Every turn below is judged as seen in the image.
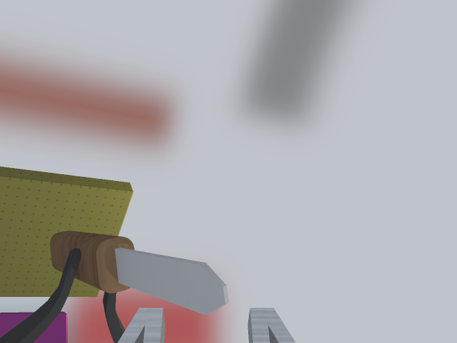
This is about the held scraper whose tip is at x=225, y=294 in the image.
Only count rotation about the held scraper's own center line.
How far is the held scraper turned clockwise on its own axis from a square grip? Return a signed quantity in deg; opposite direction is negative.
-14
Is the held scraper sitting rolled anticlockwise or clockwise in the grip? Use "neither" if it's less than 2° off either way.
anticlockwise
